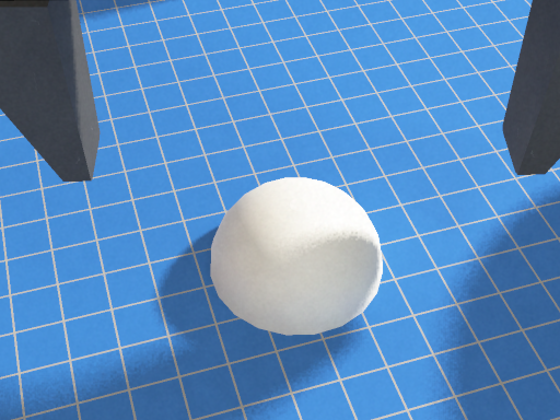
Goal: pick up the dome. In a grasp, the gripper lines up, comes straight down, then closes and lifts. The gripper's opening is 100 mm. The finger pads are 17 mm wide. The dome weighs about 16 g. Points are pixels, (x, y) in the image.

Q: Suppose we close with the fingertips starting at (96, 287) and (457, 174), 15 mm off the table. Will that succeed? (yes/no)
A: no
